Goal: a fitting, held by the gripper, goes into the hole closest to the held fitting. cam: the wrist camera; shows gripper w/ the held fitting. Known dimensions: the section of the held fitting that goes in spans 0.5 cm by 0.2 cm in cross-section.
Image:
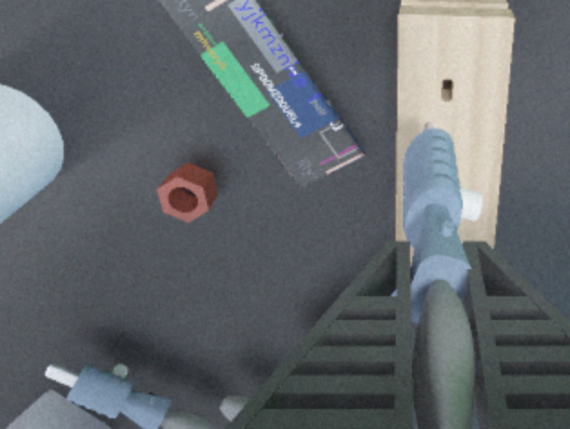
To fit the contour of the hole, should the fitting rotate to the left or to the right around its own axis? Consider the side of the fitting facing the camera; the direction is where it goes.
Left
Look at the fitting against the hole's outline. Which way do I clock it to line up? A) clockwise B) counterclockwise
B
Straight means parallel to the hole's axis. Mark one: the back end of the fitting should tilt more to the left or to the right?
left
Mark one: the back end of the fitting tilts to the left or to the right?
right
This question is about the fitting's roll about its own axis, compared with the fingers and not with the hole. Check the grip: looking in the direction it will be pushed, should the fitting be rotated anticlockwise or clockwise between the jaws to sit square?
It should be rotated anticlockwise between the jaws.
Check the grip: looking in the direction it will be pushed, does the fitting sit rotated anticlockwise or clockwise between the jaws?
It sits rotated clockwise between the jaws.
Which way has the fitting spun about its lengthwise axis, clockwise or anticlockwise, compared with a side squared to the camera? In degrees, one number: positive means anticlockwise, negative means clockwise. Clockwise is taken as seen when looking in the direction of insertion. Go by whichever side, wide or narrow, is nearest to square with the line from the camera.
-20
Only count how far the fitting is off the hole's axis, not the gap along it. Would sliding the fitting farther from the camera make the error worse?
Yes
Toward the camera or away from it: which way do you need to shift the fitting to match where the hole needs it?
Toward
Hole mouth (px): (447, 90)
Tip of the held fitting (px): (426, 130)
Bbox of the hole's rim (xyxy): [441, 78, 453, 101]
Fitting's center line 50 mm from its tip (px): (443, 377)
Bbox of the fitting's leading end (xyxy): [420, 120, 434, 140]
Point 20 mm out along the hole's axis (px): (450, 139)
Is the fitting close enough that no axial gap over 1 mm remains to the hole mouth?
No
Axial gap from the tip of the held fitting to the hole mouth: 13.5 mm
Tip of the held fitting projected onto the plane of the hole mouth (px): (427, 98)
